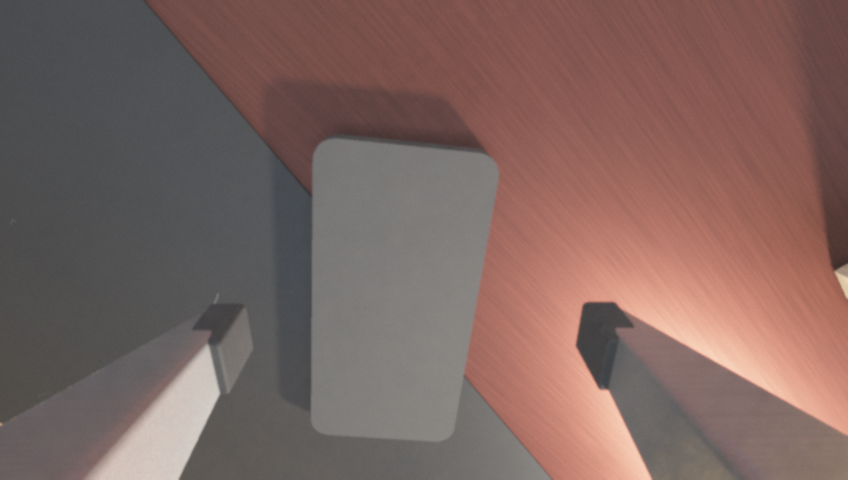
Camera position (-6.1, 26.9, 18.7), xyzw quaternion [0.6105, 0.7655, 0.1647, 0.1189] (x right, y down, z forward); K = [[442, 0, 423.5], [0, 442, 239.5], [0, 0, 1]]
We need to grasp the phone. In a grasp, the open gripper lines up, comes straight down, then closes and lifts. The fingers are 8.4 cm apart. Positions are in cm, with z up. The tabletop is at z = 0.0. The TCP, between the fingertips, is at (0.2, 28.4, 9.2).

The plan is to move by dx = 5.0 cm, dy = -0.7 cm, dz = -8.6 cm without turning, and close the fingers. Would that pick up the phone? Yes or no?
No

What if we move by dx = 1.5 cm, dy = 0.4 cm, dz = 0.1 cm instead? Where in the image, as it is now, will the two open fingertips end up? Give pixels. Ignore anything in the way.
(259, 378) and (572, 375)

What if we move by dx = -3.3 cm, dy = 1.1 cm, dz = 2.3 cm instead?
(284, 264) and (742, 263)
